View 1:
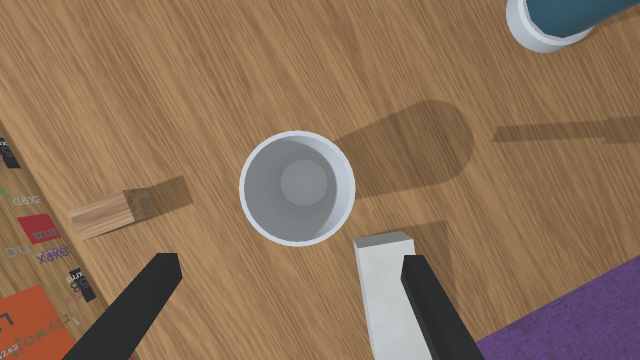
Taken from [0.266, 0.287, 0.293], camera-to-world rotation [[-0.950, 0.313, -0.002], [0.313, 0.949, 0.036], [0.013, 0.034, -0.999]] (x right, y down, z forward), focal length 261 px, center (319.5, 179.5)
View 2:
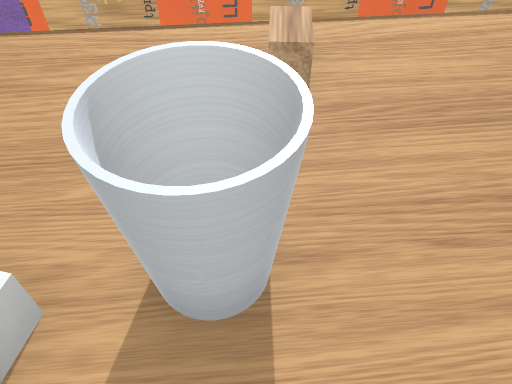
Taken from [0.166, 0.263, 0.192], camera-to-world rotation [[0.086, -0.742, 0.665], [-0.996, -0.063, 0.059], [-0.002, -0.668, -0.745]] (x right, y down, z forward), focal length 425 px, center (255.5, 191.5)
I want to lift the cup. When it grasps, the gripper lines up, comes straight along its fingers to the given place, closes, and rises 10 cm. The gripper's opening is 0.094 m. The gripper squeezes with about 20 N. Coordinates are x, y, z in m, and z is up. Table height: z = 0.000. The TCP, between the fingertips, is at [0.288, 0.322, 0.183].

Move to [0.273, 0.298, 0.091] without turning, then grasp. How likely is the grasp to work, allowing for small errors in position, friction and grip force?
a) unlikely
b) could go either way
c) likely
a
